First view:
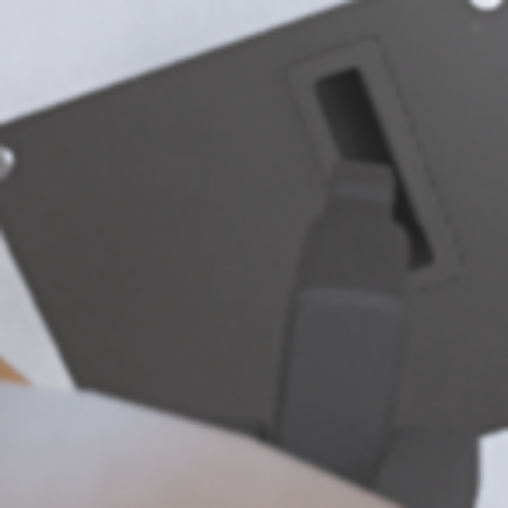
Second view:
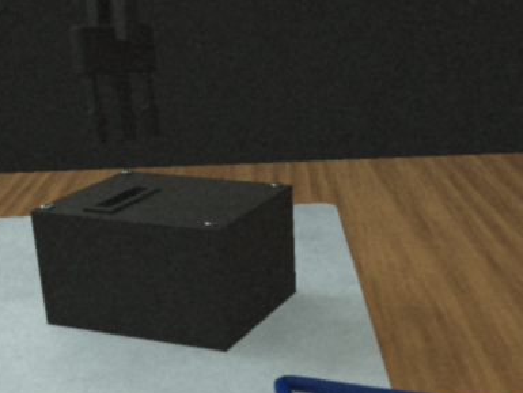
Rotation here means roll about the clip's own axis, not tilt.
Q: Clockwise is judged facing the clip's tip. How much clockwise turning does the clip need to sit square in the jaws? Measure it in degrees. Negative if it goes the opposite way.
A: +10
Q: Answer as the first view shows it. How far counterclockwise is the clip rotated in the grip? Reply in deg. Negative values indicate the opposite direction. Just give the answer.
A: -10
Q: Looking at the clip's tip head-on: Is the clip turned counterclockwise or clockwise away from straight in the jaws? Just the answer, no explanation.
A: counterclockwise
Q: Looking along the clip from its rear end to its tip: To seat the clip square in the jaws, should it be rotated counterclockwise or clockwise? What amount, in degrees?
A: counterclockwise, 10°
